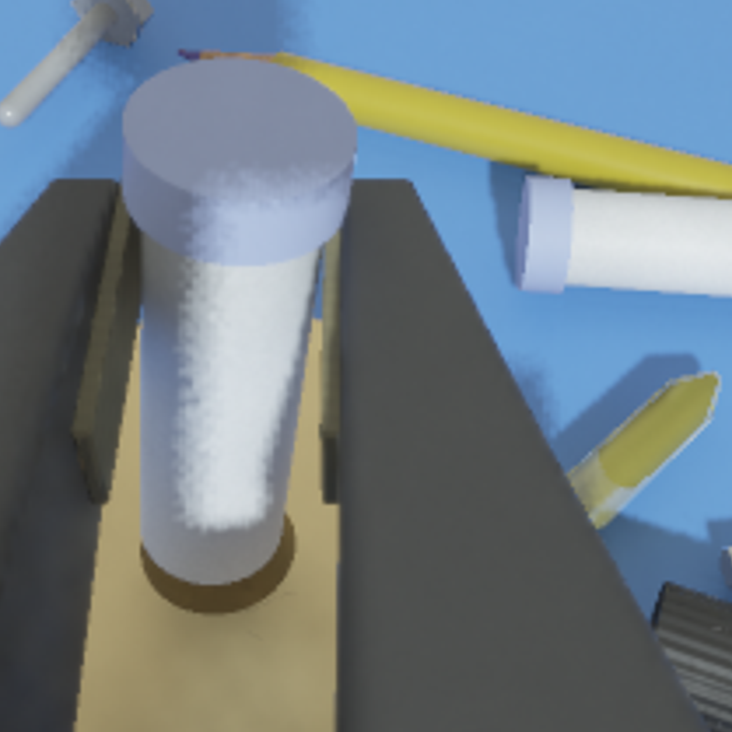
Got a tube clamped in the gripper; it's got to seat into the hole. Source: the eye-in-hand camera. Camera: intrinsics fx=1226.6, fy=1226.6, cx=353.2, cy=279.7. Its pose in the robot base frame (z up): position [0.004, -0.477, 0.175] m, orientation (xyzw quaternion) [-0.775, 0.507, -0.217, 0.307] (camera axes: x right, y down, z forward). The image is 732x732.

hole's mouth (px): (218, 544)
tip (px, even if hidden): (211, 527)
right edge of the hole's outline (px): (295, 534)
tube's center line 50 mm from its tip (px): (234, 217)
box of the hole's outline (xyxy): [141, 480, 295, 614]
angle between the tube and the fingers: 92 degrees
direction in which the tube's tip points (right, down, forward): [-0.12, 0.72, 0.69]
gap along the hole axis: 3 mm
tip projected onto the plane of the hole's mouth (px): (212, 540)
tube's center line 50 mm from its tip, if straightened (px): (179, 227)
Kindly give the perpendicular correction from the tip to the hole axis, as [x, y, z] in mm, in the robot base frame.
[-0.2, -0.9, 0.0]
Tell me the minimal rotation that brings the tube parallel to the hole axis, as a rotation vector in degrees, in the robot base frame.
[-4, -4, 0]
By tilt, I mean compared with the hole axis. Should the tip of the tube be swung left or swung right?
It should be swung right.
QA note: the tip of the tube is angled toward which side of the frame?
Left
